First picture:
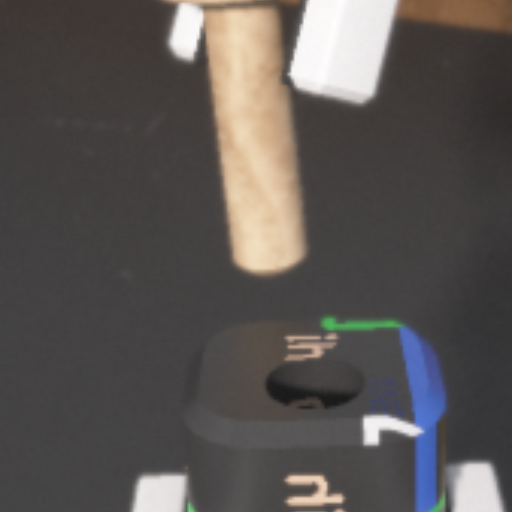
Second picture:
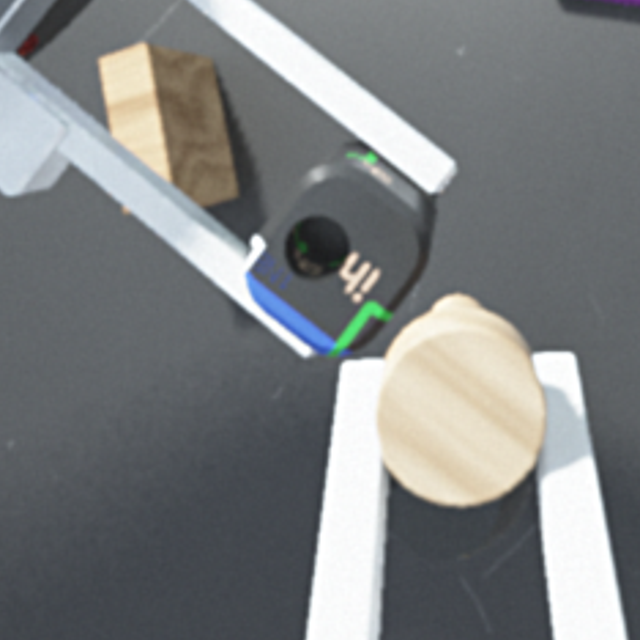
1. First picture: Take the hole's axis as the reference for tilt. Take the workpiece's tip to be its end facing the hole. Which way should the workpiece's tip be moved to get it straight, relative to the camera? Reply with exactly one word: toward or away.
toward
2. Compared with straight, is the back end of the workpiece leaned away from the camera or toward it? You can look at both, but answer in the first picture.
Toward the camera
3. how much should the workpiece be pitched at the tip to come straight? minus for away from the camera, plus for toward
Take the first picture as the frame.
+2°
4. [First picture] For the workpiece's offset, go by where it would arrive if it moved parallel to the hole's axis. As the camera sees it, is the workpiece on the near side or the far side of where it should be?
the far side
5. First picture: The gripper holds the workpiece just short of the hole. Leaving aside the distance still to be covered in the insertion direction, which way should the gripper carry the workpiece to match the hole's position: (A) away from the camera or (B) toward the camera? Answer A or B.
B
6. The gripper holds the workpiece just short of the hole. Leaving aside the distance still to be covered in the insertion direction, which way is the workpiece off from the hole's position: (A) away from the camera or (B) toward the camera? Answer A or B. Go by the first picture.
A
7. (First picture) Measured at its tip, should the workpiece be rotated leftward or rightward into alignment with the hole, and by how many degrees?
Leftward, 4°
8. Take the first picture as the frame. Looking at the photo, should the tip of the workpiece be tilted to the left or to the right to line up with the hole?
To the left.
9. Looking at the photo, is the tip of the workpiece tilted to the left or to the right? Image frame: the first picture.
To the right.
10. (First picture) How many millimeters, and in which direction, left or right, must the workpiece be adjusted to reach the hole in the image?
4.6 mm, right
